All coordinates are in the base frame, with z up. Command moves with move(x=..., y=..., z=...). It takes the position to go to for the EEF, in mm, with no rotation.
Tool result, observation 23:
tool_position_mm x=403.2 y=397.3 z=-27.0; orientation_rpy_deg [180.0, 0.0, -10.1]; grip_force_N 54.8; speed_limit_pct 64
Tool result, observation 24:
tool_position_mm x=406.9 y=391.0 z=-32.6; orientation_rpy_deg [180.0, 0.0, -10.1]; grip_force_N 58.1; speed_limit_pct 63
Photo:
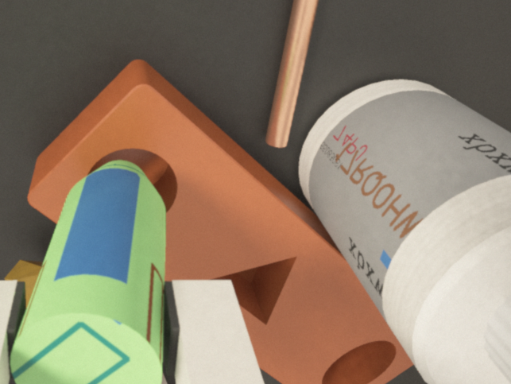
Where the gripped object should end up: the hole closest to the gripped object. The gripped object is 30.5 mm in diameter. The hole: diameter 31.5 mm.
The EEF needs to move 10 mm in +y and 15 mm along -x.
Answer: move(x=391.9, y=401.0, z=-32.6)

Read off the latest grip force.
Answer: 58.1 N

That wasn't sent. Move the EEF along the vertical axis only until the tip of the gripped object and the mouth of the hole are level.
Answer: move(x=406.9, y=391.0, z=-34.8)

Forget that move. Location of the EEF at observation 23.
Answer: x=403.2 y=397.3 z=-27.0
